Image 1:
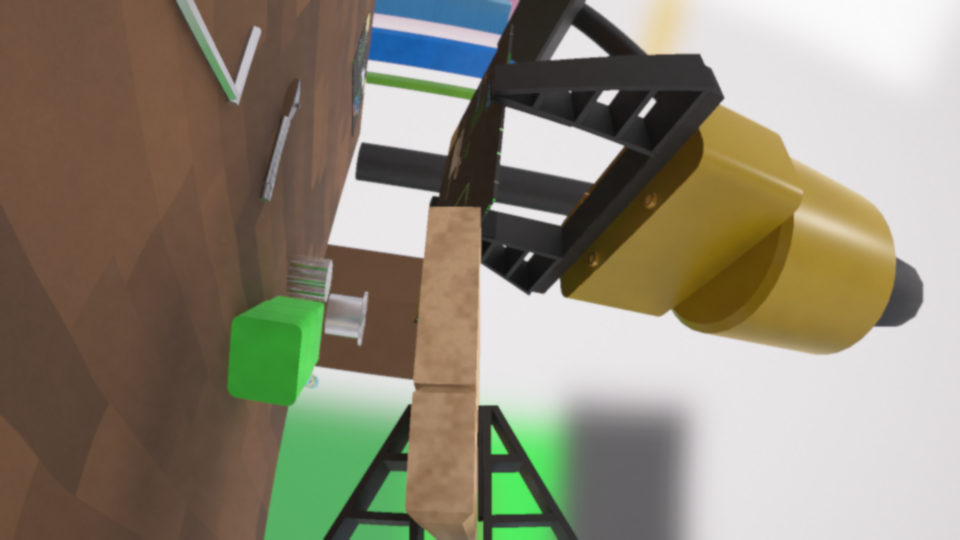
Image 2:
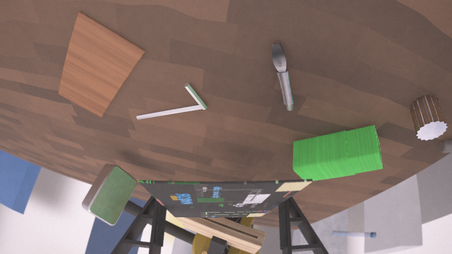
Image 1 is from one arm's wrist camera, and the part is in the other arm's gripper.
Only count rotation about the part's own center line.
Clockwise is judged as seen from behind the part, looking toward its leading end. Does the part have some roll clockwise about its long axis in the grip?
no
